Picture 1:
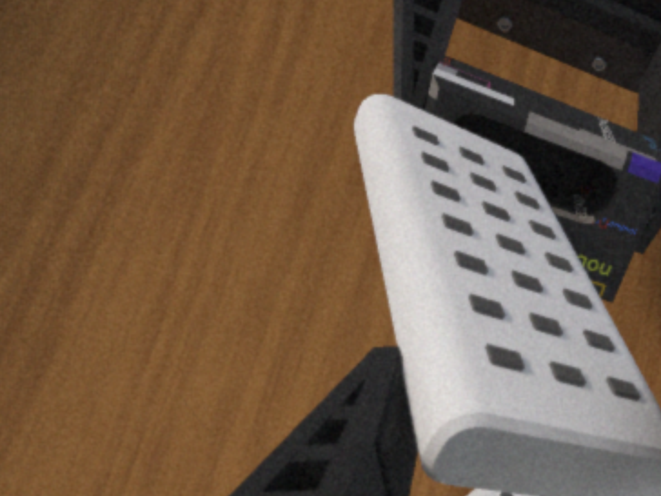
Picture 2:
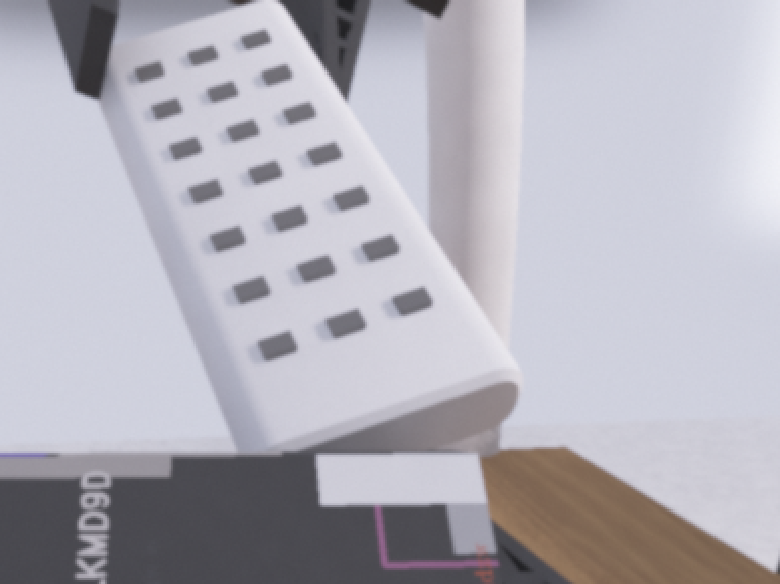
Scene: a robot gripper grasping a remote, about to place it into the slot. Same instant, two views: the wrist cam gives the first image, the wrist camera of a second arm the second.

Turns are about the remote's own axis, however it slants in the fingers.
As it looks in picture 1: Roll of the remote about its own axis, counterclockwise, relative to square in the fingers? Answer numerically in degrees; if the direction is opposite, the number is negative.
-30.3
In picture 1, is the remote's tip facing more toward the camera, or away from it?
away
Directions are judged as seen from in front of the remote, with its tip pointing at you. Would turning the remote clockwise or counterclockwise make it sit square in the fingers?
clockwise
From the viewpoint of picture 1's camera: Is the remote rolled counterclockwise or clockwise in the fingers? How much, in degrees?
clockwise, 30.3 degrees
